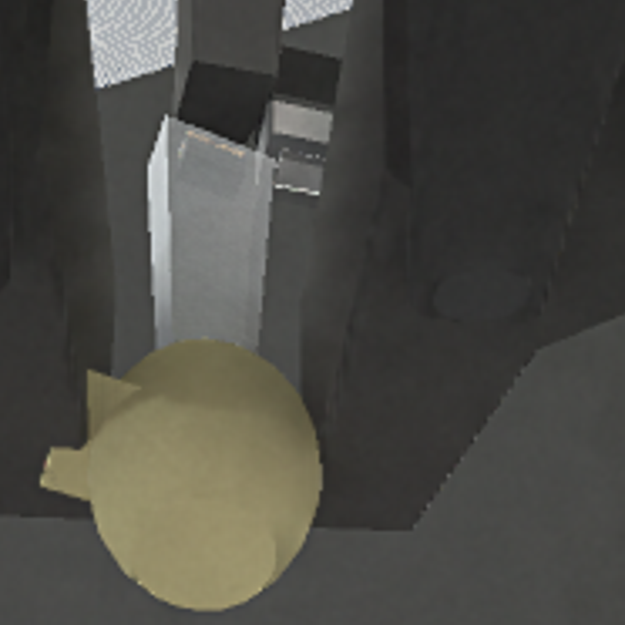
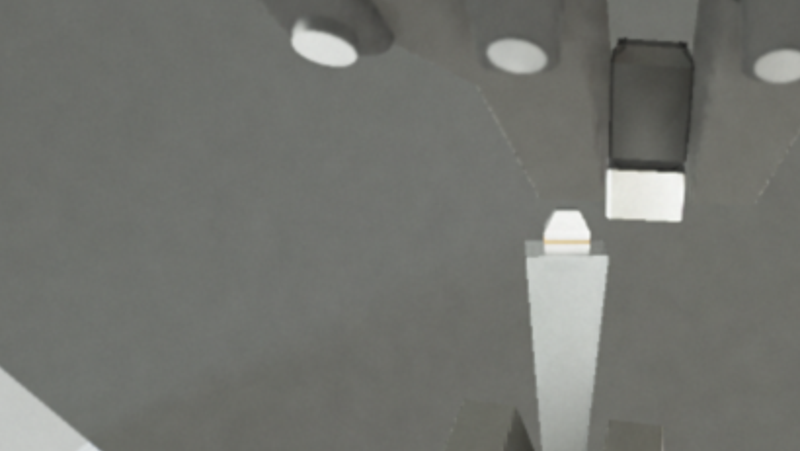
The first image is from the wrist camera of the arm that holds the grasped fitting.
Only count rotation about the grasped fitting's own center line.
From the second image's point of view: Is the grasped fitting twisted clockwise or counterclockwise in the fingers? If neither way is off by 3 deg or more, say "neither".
counterclockwise
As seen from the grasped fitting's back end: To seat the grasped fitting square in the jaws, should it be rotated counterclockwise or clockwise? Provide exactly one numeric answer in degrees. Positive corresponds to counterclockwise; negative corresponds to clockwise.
19
